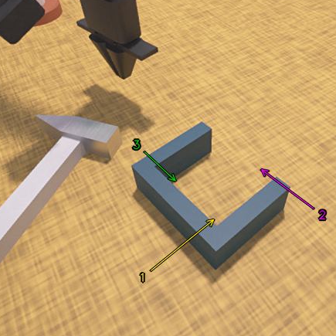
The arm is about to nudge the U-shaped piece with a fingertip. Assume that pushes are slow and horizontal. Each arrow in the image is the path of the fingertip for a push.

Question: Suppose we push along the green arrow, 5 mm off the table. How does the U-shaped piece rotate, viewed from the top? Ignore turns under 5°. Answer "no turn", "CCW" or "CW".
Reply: no turn
